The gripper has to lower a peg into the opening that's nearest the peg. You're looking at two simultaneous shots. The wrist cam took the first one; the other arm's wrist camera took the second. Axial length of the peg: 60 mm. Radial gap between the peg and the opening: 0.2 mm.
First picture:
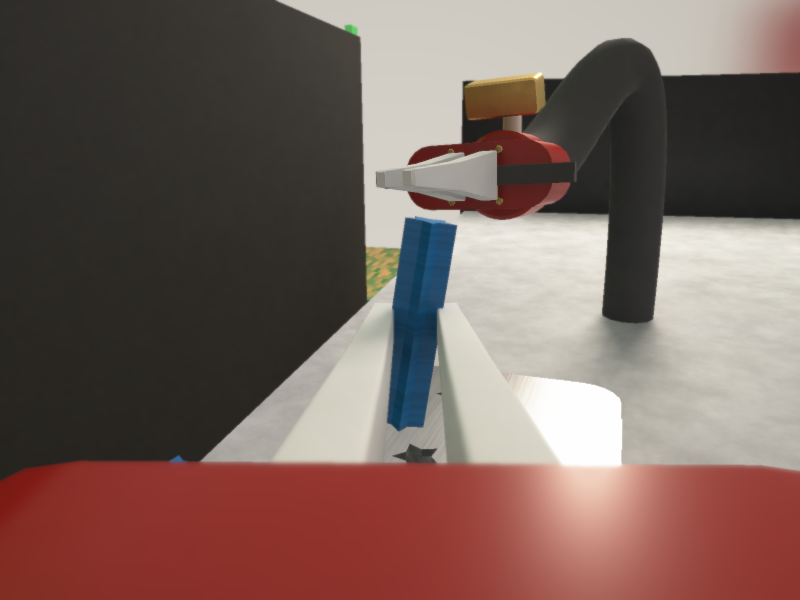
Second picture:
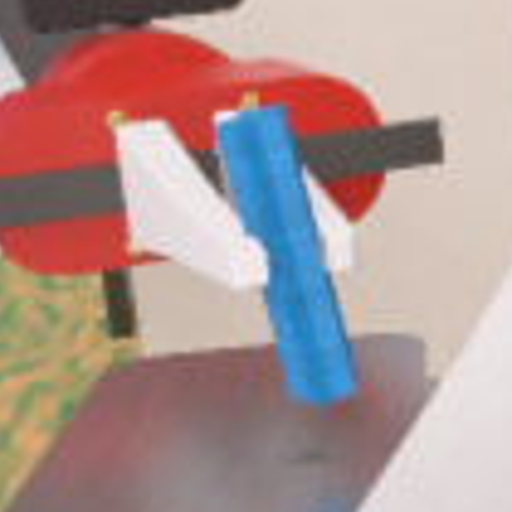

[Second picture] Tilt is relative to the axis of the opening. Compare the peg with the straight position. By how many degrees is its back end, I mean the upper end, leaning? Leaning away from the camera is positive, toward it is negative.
-5°

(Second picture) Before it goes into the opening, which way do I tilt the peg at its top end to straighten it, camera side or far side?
Far side

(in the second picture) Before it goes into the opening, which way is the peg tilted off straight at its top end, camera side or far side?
Camera side

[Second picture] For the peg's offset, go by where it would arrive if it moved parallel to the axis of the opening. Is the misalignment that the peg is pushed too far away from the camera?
Yes

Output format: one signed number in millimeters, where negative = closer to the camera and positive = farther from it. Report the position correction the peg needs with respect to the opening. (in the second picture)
-1

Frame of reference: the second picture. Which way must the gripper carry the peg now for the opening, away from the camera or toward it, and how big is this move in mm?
Toward the camera, 1 mm.

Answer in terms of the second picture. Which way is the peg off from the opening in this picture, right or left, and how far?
Right, 5 mm

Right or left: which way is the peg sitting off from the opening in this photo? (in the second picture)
right

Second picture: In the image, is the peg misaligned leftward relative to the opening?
No

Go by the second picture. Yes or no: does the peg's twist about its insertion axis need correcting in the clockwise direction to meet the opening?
Yes

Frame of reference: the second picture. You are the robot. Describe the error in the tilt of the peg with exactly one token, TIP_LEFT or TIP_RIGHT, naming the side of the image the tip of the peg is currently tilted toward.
TIP_RIGHT

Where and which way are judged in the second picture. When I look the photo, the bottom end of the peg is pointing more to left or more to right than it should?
right

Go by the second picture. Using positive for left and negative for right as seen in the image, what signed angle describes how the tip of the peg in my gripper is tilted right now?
-8°
